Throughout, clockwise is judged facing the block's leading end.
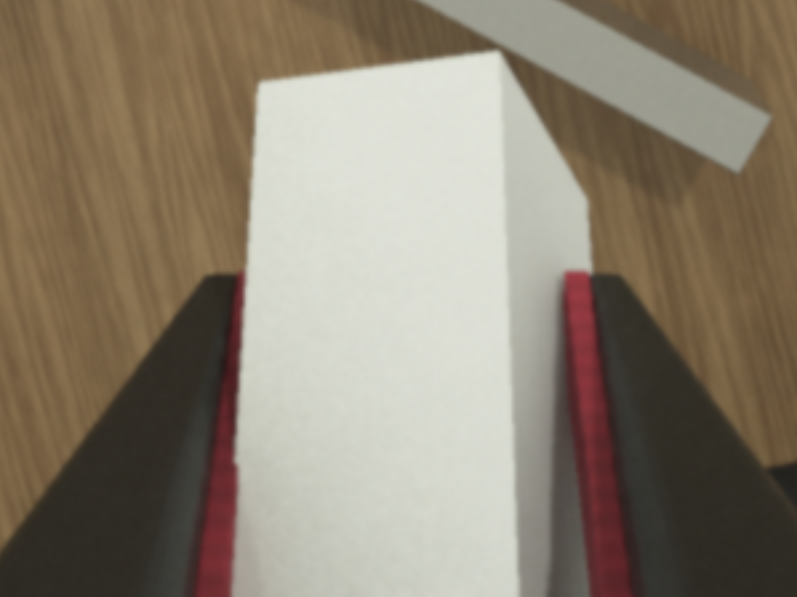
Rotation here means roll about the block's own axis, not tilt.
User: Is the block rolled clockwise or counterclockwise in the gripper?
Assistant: clockwise
